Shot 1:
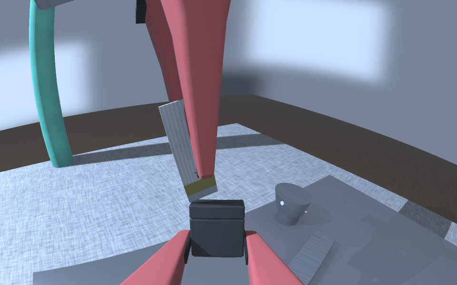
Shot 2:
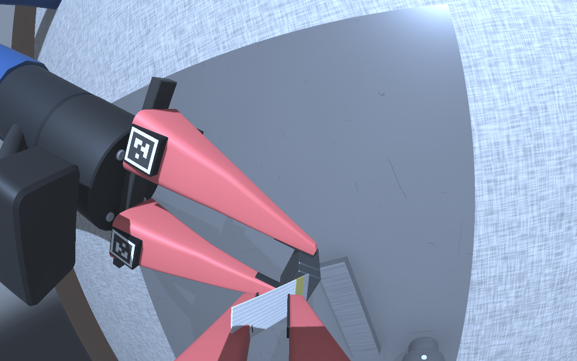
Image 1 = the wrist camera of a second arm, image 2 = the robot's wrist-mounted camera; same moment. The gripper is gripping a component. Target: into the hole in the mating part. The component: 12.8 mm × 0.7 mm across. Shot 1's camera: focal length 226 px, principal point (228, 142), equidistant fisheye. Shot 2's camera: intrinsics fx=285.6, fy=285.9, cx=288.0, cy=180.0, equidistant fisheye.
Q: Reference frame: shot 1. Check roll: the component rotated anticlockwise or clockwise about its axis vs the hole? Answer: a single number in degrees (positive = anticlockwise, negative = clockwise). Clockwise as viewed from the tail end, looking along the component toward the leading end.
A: 24.4
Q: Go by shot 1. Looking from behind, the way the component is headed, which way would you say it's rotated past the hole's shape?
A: Counterclockwise.
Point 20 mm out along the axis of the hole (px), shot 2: (296, 330)
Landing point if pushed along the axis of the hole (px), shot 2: (306, 285)
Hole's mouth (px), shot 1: (217, 202)
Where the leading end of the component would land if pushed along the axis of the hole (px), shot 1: (203, 201)
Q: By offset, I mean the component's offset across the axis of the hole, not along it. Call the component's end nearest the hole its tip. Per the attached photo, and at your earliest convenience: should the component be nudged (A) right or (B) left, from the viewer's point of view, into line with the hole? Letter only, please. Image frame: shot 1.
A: A
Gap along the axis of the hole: 2 mm
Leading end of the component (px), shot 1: (203, 196)
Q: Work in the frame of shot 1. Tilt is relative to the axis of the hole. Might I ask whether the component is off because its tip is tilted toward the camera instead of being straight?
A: No
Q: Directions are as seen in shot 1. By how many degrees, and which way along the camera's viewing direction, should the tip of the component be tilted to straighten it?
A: 33.4° toward the camera
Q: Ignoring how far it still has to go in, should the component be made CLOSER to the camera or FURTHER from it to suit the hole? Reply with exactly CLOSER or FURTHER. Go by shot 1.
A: CLOSER
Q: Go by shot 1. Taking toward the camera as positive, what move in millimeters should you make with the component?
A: 2 mm
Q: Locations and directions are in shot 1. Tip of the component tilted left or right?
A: Right
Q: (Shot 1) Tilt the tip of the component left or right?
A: Left
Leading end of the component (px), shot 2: (306, 289)
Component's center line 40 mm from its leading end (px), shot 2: (240, 324)
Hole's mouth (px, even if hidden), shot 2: (298, 294)
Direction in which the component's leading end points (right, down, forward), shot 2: [0.50, 0.07, 0.86]
